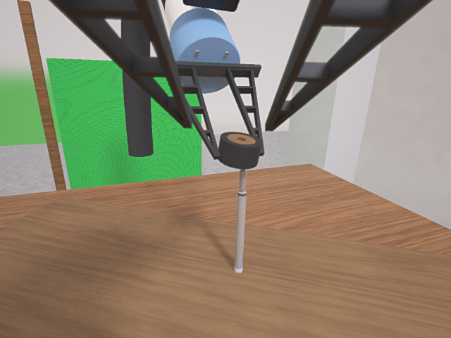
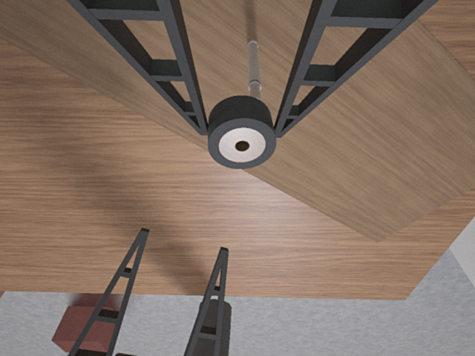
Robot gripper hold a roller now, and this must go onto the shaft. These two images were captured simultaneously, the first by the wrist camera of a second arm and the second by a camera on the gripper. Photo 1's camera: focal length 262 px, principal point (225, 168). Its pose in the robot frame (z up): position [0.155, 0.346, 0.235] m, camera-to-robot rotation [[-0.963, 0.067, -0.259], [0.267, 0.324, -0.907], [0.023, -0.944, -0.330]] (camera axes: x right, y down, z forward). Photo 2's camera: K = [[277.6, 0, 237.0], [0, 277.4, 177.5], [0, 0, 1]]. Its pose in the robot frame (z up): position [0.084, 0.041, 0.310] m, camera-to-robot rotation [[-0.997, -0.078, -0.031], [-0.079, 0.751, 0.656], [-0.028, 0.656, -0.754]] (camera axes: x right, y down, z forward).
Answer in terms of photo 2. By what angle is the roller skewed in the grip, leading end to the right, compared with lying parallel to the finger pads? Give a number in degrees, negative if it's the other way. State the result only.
-5
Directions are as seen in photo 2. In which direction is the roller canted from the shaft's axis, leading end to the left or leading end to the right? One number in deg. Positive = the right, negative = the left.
-4
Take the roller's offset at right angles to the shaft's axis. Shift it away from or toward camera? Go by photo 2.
Toward
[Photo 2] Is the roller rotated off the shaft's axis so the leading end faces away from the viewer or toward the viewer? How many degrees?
toward, 9°
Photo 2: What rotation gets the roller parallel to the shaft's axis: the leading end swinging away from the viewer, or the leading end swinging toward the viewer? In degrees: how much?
away, 9°
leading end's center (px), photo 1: (237, 160)
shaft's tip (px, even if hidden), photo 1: (243, 168)
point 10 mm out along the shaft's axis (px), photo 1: (243, 159)
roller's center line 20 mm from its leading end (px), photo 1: (241, 140)
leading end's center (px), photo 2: (239, 121)
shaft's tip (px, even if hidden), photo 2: (255, 103)
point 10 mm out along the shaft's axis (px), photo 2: (255, 111)
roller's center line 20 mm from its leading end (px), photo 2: (242, 144)
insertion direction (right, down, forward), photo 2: [0.03, -0.66, 0.75]
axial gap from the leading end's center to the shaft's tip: 11.3 mm
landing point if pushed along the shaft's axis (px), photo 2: (240, 112)
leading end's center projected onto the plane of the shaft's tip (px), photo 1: (236, 171)
